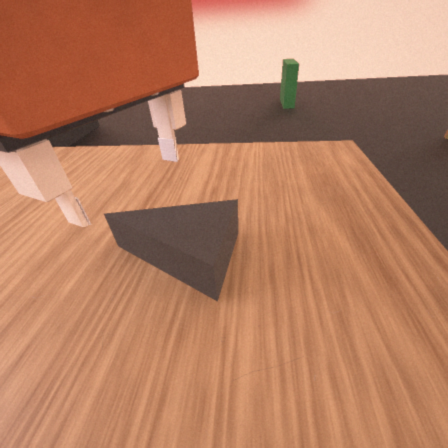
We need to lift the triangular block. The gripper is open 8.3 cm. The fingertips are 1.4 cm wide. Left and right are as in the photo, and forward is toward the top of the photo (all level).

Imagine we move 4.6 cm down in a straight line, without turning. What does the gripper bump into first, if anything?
Nothing
